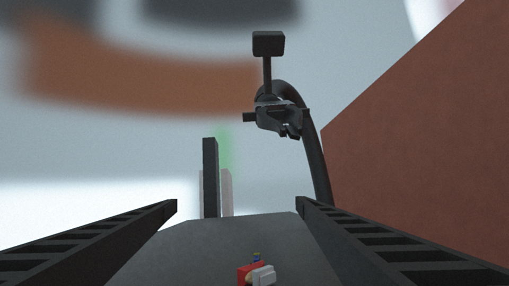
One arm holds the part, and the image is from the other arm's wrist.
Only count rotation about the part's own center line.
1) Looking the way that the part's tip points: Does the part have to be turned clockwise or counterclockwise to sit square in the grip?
clockwise
